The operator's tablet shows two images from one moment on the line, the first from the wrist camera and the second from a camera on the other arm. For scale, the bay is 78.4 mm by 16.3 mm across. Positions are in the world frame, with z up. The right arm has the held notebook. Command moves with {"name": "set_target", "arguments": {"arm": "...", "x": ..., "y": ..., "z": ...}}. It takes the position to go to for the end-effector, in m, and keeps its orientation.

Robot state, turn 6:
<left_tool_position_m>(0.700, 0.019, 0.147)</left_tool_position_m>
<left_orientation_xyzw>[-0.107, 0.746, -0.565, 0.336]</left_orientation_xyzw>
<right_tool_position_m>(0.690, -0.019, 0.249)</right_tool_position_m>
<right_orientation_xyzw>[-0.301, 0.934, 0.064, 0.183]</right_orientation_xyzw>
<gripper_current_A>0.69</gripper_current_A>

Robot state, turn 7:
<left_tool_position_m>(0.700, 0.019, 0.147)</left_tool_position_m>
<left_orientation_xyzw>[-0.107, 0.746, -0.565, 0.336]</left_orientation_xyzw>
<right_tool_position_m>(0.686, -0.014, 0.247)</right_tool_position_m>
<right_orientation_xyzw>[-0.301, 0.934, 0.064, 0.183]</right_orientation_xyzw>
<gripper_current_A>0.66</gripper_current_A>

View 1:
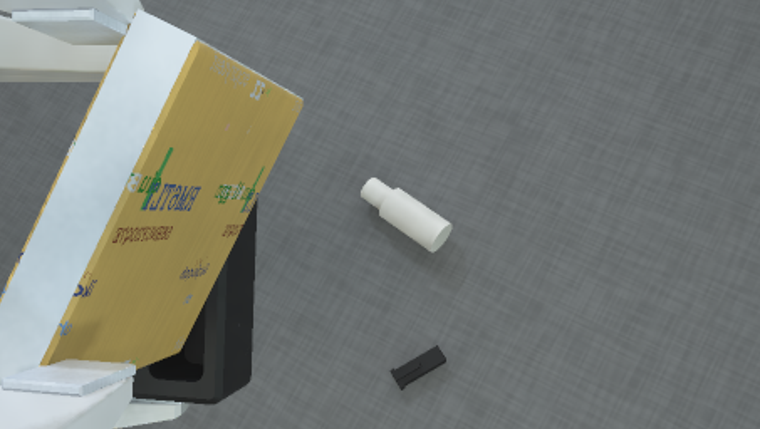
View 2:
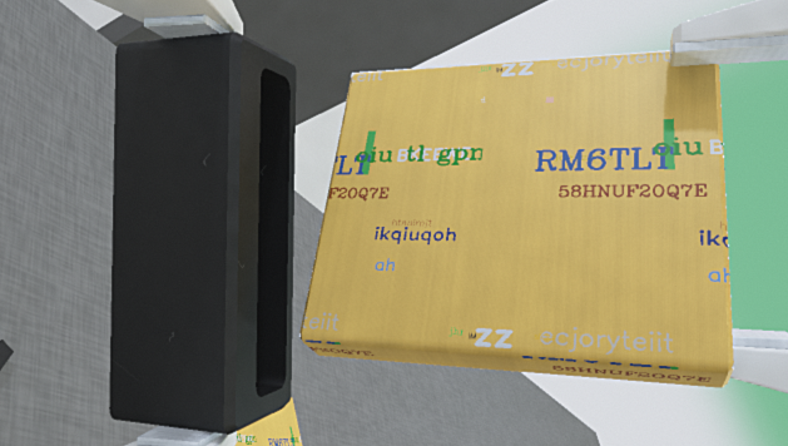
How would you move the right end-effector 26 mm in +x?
{"name": "set_target", "arguments": {"arm": "right", "x": 0.712, "y": -0.014, "z": 0.247}}
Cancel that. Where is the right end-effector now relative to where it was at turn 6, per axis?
(-0.004, 0.005, -0.002)
